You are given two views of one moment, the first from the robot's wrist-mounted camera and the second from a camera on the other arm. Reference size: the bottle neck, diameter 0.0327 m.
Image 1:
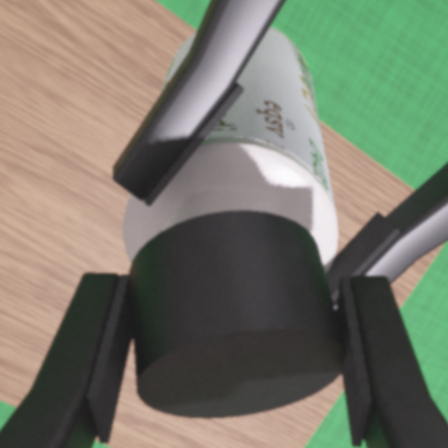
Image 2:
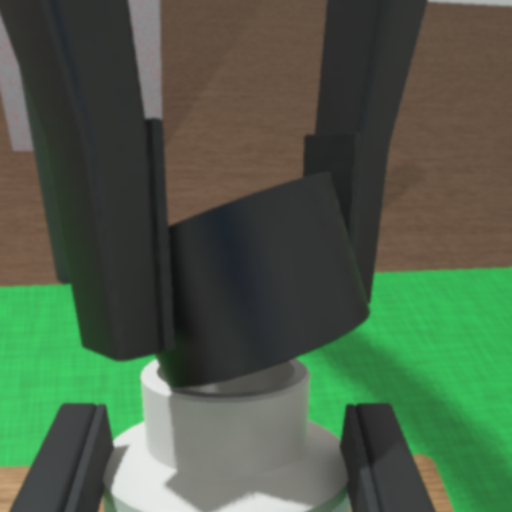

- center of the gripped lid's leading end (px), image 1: (225, 270)
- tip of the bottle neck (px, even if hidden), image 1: (227, 292)
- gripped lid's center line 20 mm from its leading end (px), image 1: (240, 362)
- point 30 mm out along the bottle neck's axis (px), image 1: (220, 400)
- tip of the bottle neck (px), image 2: (225, 368)
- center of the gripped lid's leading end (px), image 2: (266, 347)
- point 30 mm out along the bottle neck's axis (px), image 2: (223, 204)
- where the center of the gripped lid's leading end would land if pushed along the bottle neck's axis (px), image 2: (265, 383)
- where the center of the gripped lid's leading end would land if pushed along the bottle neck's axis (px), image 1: (226, 250)
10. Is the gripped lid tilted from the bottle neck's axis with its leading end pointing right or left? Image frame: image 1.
left
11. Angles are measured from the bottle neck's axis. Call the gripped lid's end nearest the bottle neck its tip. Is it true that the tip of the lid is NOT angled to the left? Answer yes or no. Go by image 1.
no
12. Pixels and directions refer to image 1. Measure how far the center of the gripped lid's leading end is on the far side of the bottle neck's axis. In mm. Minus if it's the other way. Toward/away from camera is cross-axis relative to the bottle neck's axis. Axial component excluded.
-11.2
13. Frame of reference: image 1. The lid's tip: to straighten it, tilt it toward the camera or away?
Away, by 18°.
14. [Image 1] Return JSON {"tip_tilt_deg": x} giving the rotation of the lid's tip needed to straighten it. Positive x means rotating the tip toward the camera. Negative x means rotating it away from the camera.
{"tip_tilt_deg": -18}
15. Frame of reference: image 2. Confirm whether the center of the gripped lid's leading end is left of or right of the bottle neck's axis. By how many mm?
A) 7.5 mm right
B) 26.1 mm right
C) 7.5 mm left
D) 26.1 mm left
A
